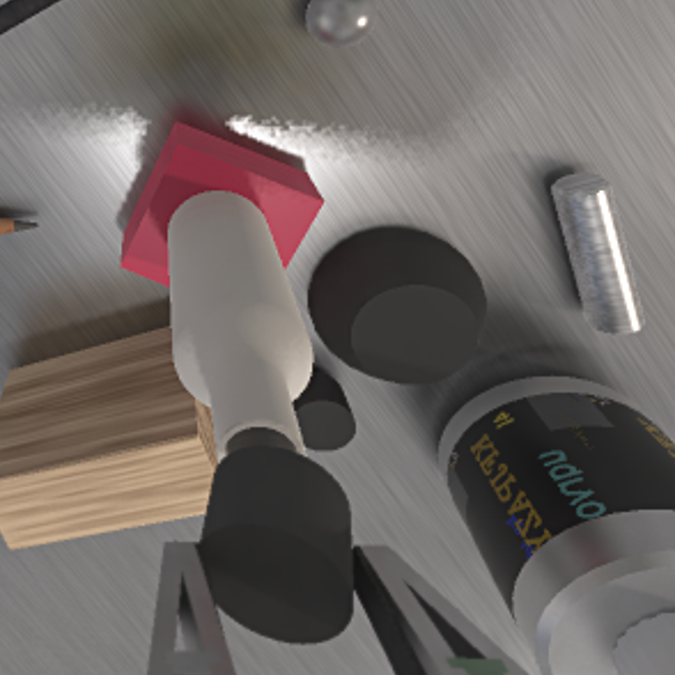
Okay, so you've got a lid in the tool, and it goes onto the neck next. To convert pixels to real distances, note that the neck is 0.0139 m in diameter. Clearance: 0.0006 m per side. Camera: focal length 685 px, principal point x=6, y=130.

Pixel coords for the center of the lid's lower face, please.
x=279, y=498

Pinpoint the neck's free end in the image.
x=260, y=455

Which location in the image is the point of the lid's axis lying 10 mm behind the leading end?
x=273, y=557

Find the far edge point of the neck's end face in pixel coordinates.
x=267, y=490

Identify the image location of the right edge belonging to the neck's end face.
x=305, y=452

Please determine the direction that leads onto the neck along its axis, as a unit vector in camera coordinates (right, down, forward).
[0.20, -0.30, 0.93]

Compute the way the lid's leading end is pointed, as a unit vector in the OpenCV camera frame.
[0.41, -0.30, 0.86]

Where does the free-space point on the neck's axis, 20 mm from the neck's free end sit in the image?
x=282, y=565

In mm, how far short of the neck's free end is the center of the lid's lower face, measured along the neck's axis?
13 mm

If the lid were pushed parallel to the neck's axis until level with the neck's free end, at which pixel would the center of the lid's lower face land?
x=265, y=433

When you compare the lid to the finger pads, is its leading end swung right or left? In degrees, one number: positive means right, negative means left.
22.4

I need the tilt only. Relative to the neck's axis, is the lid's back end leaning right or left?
Left

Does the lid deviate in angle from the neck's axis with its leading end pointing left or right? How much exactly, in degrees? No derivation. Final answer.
12.6 degrees right

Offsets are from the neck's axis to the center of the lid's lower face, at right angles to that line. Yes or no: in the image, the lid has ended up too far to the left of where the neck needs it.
No

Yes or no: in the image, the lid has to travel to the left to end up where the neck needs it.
Yes

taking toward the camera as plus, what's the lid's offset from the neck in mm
+4 mm
